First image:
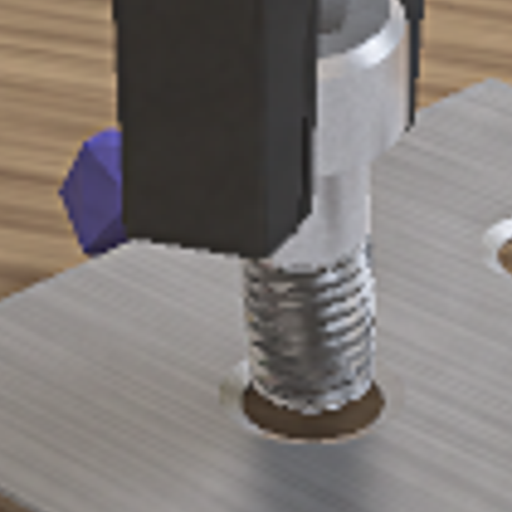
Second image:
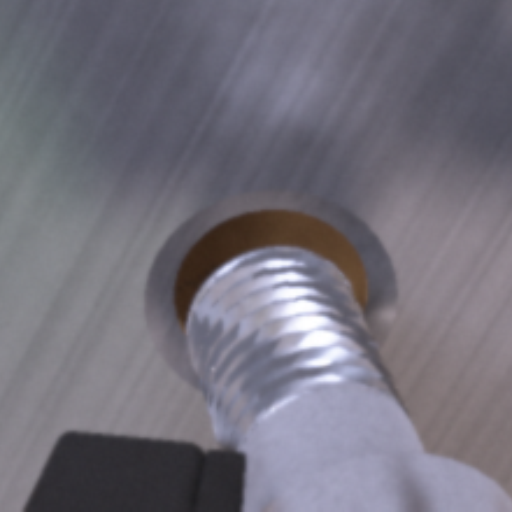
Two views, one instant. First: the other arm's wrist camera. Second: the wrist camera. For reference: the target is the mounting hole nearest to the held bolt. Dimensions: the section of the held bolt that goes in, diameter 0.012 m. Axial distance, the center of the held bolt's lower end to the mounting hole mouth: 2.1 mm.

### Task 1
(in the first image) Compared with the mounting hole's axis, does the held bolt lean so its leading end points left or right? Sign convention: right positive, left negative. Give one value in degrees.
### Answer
+3
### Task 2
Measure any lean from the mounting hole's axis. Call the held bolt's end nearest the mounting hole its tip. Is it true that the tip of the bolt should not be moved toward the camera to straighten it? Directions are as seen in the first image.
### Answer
No
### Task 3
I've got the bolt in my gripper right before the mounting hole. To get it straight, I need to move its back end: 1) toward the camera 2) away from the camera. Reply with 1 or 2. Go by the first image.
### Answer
2
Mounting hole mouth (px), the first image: (312, 392)
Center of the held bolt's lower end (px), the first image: (313, 372)
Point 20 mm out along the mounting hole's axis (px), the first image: (312, 201)
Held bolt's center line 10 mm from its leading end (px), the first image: (307, 288)
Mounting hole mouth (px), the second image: (271, 301)
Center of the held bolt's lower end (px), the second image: (270, 317)
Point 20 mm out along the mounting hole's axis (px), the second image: (284, 480)
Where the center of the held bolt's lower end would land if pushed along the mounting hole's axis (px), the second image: (269, 301)
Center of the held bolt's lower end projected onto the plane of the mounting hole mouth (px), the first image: (313, 391)
